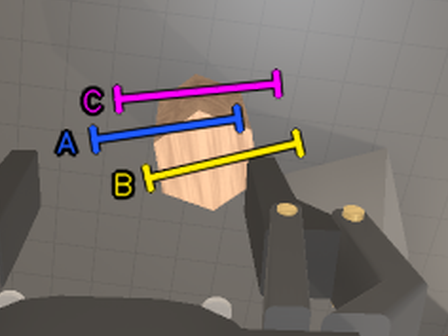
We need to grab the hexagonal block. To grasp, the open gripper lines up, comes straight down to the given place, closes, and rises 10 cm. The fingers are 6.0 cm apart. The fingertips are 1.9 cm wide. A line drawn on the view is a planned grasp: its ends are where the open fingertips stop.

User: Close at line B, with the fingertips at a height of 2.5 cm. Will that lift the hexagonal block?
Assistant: Yes
